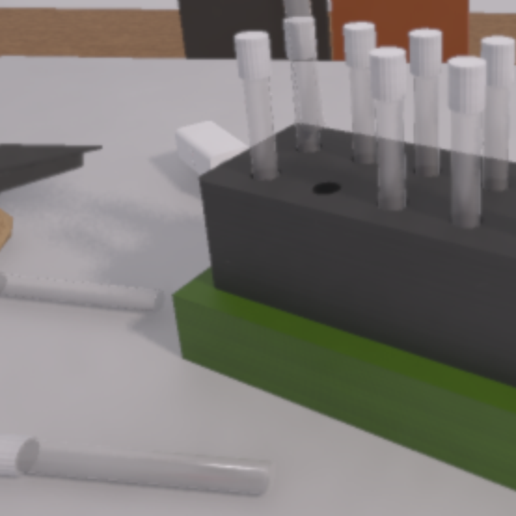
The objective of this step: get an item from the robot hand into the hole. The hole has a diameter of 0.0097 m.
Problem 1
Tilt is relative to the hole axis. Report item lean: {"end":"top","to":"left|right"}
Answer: {"end":"top","to":"left"}
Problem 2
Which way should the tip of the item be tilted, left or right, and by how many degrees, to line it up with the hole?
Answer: Left, 3 degrees
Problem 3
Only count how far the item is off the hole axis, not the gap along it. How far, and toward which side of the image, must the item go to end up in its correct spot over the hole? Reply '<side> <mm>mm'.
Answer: right 3mm
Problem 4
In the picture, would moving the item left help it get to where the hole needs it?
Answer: No
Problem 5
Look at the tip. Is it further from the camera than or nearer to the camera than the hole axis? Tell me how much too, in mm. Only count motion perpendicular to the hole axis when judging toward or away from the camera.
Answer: 26 mm further
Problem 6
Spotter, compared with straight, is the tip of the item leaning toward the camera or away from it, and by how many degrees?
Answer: Away from the camera, 3°
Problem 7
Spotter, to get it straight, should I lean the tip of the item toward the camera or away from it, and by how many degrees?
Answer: Toward the camera, 3°
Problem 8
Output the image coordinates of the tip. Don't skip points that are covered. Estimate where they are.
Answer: [313, 126]
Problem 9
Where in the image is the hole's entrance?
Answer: [326, 187]
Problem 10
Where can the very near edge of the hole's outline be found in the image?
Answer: [326, 194]
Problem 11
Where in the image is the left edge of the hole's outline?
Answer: [311, 188]
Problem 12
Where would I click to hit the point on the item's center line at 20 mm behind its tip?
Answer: [306, 76]
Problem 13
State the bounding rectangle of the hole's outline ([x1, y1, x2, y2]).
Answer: [311, 180, 340, 194]
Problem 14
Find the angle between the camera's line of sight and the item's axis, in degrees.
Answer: 65
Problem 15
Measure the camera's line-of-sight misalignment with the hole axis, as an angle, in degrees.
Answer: 63
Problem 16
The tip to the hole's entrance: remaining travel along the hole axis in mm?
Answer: 12 mm
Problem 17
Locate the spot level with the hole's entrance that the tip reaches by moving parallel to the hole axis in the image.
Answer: [315, 156]
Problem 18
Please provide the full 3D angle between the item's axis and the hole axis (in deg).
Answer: 5
